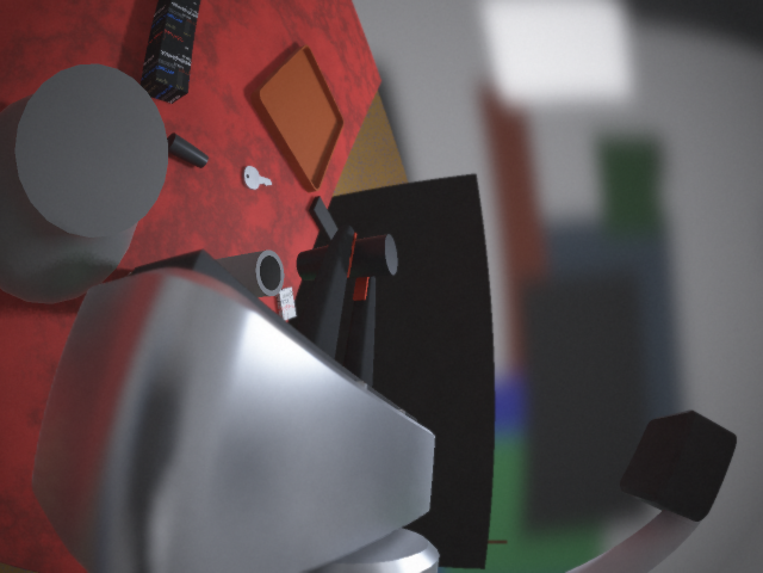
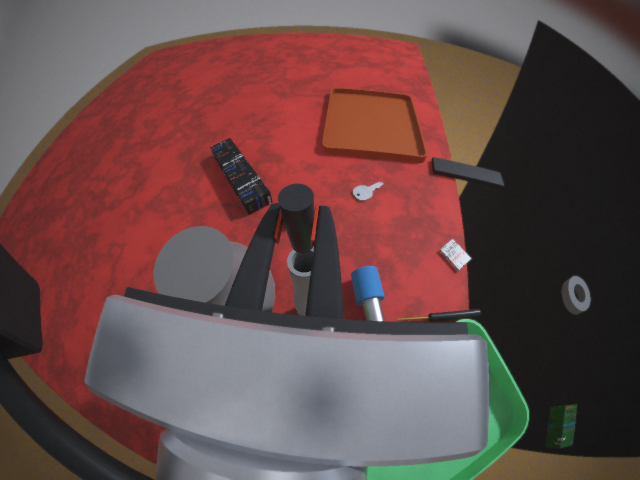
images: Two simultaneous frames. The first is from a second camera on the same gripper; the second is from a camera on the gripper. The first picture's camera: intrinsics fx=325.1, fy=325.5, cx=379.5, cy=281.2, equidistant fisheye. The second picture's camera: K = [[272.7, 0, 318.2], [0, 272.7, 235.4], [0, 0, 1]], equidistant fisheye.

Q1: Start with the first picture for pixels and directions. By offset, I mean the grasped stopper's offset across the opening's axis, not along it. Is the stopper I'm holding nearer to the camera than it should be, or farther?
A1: It's farther than it should be.

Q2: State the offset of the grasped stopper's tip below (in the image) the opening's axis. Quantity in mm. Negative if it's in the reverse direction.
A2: -1.2

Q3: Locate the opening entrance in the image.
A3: [270, 273]

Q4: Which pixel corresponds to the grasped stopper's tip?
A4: [304, 265]

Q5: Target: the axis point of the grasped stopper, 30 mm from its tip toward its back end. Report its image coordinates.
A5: [377, 256]

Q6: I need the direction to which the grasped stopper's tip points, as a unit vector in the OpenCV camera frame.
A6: [-0.94, 0.09, 0.32]

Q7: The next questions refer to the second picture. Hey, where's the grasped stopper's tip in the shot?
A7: [302, 243]

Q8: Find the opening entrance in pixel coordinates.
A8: [304, 260]

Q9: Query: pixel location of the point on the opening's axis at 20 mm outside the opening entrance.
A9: [301, 241]

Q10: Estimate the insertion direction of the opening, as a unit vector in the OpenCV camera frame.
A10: [0.02, 0.53, 0.85]

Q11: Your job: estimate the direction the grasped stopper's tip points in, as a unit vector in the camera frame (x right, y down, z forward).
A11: [0.03, 0.53, 0.84]

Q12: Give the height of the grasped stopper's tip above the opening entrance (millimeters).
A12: 16.0 mm

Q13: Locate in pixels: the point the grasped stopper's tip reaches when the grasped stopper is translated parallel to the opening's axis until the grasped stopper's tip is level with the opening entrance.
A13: [304, 258]

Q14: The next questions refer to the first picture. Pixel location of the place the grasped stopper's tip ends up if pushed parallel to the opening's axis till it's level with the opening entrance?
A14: [271, 269]

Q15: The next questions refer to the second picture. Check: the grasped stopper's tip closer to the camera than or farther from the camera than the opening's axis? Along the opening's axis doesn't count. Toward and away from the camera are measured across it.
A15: farther

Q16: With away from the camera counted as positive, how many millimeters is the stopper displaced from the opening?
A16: 1.5 mm
